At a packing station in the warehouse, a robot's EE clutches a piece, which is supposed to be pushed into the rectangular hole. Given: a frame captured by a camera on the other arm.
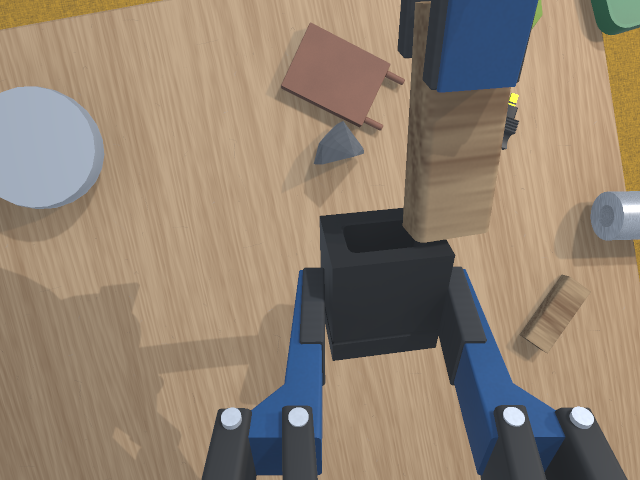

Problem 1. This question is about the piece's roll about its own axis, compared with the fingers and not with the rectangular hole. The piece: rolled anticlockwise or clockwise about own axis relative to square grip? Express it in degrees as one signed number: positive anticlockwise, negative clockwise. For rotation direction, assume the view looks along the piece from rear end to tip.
6
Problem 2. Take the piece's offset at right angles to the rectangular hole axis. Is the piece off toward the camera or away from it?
away
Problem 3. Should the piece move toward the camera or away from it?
toward
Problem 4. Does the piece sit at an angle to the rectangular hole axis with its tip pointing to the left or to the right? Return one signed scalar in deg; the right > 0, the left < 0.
3
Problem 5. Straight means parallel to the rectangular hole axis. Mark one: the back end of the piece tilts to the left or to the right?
left
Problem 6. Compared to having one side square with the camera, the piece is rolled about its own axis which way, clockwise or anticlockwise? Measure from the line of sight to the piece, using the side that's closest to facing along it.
Anticlockwise
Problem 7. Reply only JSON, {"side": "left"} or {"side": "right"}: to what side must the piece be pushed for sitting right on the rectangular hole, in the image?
{"side": "left"}
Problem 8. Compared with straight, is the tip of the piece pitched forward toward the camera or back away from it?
The tip is pitched forward toward the camera.
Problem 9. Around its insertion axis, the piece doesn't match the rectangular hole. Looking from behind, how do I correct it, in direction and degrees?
Clockwise by 6°
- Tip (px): [444, 227]
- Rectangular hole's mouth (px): [383, 234]
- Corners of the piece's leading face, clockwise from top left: [400, 223], [469, 213], [491, 232], [417, 243]
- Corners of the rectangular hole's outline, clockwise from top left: [341, 224], [414, 217], [428, 244], [349, 252]
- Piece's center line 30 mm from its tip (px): [455, 125]
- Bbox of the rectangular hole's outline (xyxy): [341, 217, 428, 252]
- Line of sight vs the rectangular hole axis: 52 deg
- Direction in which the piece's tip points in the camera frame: [0.04, 0.87, 0.49]
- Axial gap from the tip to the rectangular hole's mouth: 1.3 mm
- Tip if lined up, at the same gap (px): [383, 230]
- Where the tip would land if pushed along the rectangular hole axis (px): [444, 231]
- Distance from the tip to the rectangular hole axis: 17.9 mm
